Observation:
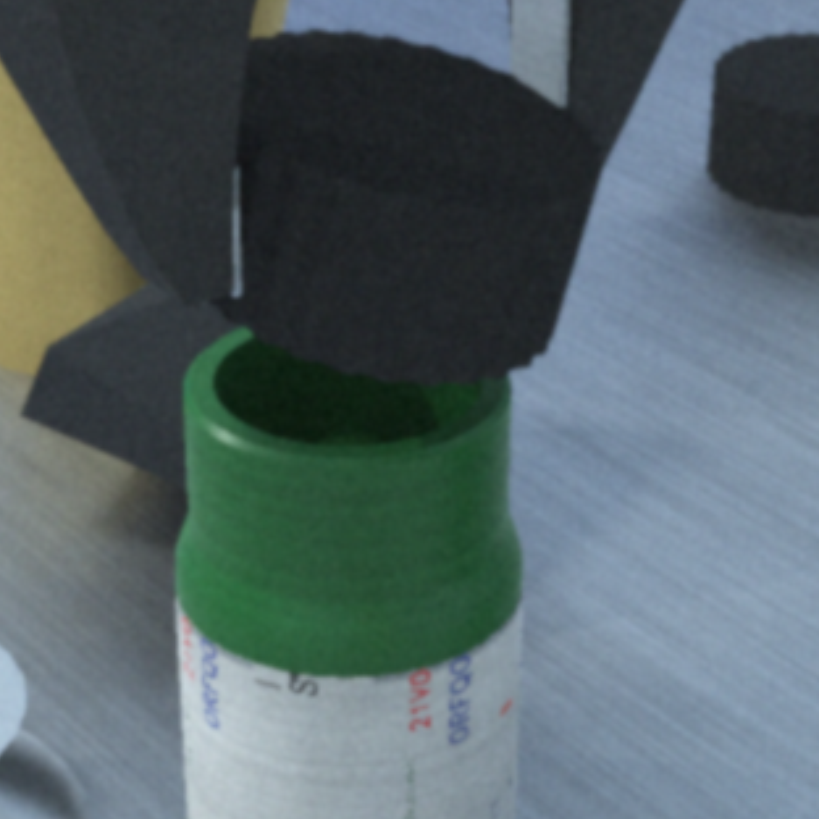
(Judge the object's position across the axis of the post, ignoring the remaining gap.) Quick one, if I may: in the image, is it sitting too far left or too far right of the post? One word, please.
right
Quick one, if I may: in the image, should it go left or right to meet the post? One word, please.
left
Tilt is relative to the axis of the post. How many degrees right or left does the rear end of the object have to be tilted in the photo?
13° left.
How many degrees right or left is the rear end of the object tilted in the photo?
13° right.
